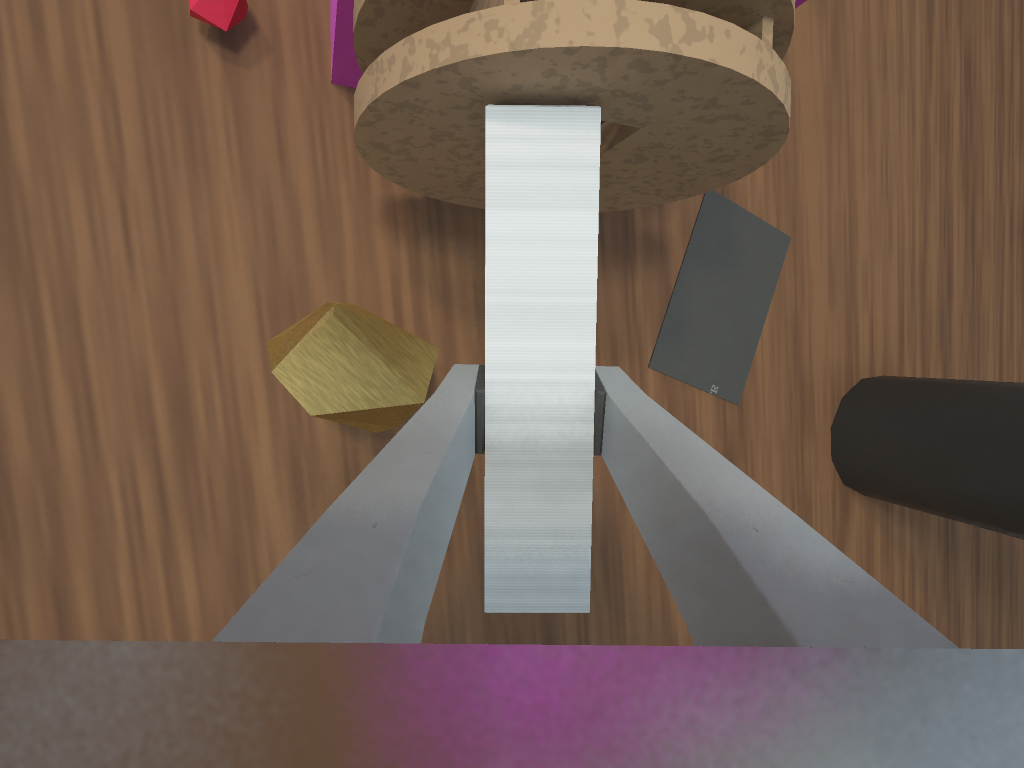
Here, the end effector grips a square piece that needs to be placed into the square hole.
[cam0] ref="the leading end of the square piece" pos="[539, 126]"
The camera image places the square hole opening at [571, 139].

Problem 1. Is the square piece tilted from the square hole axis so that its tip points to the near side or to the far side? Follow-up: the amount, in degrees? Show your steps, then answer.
If it were straight, the square piece would be seen about 68° from end-on
It's seen about 70° from end-on
Its tail end leans 70 - 68 = 2° to the far side, so its tip points to the near side
=> 2 degrees to the near side
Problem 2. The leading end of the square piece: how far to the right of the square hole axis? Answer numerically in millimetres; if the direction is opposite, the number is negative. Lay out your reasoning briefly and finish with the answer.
Tip at [539, 126], square hole at [571, 139]
Gap along the axis ≈ 1.5 mm
Pushed straight in, it lands at [540, 119]
Its miss has a component of 31.8 px left
Scale that way ≈ 4.41 px/mm
Offset = 31.8 / 4.41 = 7.2 mm
=> -7.2
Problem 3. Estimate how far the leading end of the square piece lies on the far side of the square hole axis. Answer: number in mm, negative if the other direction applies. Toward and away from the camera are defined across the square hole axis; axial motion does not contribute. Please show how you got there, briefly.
Tip at [539, 126], square hole at [571, 139]
Gap along the axis ≈ 1.5 mm
Pushed straight in, it lands at [540, 119]
Its miss has a component of 20.6 px to the near side
Scale that way ≈ 1.84 px/mm
Offset = 20.6 / 1.84 = 11.2 mm
=> -11.2
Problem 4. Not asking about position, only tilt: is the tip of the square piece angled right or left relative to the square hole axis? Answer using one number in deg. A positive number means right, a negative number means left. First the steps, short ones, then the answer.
Tip at [539, 126]
50 mm back along its center line: [537, 355]
If it were straight, that would be at [536, 356]
The difference has a component of 0.9 px right
At about 4.44 px/mm, that's 0.9 / 4.44 = 0.2 mm
Its tail end leans asin(0.2 / 50) = 0° that way
=> 0
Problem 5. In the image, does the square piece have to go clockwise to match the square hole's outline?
Yes.
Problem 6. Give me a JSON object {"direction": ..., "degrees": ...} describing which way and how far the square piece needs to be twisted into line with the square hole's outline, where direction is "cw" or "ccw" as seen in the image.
{"direction": "cw", "degrees": 20}
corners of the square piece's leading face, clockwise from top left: [488, 104], [598, 105], [582, 144], [491, 143]
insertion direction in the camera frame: [0.01, -1.00, -0.06]
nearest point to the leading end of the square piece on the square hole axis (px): [571, 145]
